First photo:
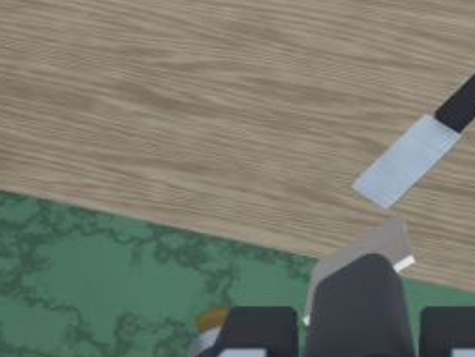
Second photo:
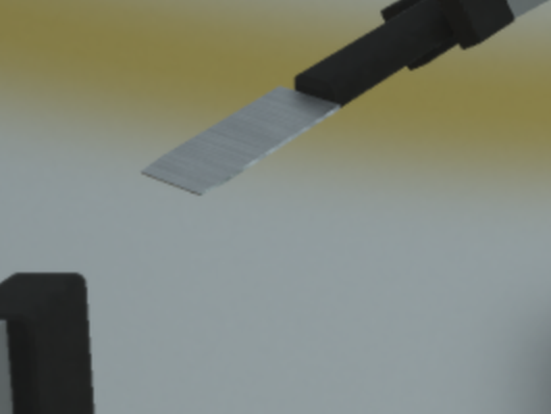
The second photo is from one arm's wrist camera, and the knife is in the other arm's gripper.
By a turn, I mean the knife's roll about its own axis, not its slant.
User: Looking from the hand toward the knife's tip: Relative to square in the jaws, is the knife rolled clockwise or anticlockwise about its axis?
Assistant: Anticlockwise

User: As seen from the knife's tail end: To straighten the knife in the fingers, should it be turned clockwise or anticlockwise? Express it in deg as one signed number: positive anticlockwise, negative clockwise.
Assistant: -31.0
